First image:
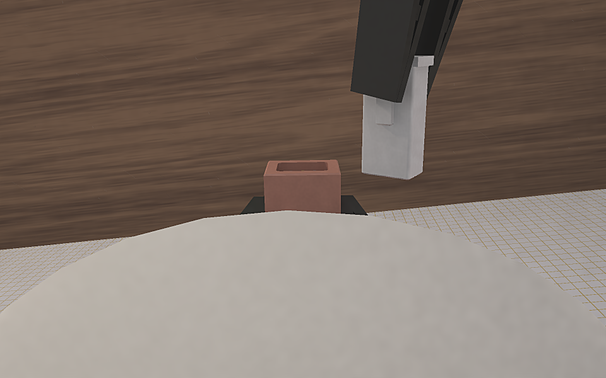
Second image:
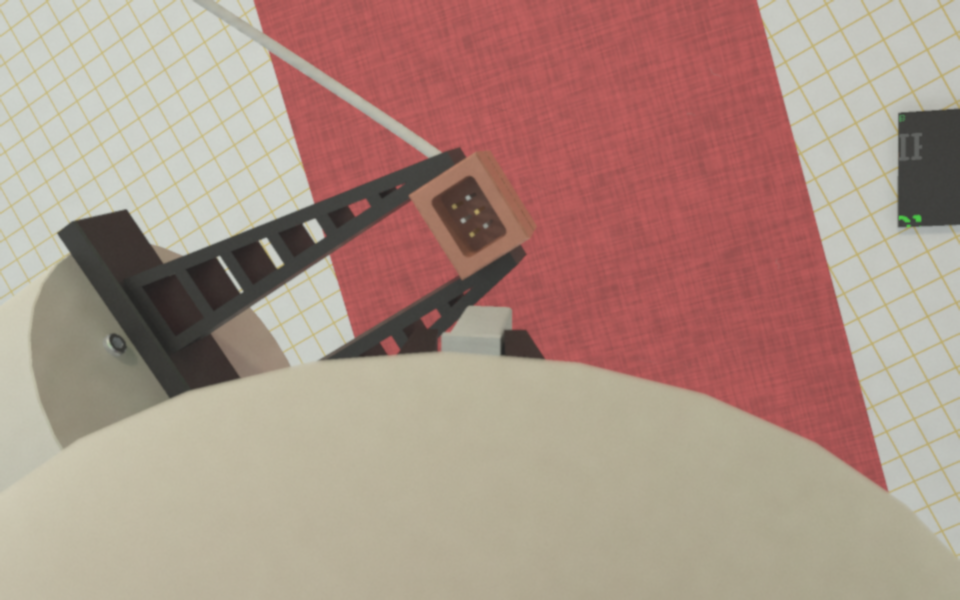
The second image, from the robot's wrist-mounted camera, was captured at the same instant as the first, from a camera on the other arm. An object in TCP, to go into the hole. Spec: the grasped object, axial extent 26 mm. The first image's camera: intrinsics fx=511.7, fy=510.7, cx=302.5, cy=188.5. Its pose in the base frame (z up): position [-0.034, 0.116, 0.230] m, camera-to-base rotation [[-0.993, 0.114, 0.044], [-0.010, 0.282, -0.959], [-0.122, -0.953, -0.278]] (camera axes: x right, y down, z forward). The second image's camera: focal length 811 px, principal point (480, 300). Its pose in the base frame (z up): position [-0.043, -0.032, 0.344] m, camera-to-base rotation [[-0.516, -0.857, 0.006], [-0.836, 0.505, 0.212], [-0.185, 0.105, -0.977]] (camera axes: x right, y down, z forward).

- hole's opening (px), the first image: (302, 166)
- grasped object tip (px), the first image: (391, 173)
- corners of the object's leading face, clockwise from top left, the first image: (360, 173), (376, 166), (423, 172), (409, 180)
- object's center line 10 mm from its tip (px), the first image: (393, 130)
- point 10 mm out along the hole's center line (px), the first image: (301, 126)
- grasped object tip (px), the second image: (488, 337)
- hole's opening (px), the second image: (468, 217)
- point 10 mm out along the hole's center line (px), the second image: (460, 222)
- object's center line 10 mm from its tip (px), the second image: (482, 351)
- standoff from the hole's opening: 0.2 mm
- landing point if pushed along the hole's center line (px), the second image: (488, 337)
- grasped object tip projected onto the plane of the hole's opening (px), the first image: (391, 173)

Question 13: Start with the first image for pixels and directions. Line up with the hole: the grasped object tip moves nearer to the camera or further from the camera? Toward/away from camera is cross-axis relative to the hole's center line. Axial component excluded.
further

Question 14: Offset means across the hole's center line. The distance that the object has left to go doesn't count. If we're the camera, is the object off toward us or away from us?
toward us

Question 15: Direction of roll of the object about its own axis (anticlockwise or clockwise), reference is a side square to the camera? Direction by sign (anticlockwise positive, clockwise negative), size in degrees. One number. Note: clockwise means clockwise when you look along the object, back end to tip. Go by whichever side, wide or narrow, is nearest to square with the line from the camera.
-24

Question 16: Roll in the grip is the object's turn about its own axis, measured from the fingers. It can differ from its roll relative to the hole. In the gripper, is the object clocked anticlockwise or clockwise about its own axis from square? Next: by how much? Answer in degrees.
1 deg clockwise

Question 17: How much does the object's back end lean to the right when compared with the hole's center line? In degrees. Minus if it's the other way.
1

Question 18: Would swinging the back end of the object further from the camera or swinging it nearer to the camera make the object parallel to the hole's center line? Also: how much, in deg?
0 deg

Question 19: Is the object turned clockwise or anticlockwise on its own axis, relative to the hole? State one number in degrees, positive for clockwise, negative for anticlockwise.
33
